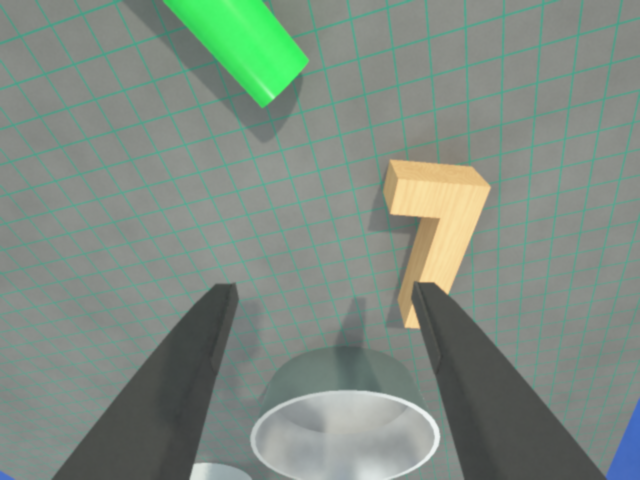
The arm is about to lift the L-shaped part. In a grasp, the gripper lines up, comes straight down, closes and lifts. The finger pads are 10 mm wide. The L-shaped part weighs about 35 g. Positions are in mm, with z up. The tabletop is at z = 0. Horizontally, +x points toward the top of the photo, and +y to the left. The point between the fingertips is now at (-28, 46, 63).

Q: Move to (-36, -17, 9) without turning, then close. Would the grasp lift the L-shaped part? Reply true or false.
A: true

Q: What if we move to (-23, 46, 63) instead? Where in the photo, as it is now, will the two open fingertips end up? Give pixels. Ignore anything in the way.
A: (235, 280) and (414, 279)

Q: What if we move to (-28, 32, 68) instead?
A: (266, 299) and (446, 297)

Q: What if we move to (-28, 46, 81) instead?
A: (228, 322) and (422, 320)

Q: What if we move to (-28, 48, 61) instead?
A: (232, 287) and (404, 286)

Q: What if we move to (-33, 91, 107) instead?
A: (81, 387) and (304, 386)

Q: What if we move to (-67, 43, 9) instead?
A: (268, 278) and (389, 277)
